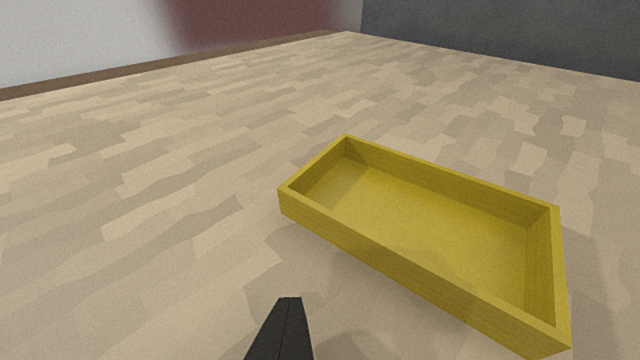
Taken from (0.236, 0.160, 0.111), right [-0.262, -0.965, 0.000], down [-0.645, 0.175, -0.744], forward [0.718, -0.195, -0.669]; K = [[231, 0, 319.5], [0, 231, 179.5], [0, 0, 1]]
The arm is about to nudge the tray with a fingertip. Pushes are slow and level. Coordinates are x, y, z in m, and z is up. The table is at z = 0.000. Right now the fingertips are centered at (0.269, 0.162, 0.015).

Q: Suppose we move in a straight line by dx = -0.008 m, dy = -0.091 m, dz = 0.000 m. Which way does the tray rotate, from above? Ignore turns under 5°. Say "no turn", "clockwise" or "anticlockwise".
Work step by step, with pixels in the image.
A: The push goes from (291, 313) to (503, 273).
In the image, it goes mostly right.
The center of mass is at (405, 214). Projected to the push's height, it's at (408, 205).
The push's line passes below the center of mass.
Pushing right, below the center of mass, turns it counterclockwise.
Answer: anticlockwise

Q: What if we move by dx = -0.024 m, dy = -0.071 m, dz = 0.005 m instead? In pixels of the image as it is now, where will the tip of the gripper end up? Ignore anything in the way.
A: (503, 322)

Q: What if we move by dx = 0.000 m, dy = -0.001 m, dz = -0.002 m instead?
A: (293, 314)

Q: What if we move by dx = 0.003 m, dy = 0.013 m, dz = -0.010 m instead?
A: (259, 322)

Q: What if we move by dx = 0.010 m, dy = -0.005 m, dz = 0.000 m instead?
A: (298, 286)
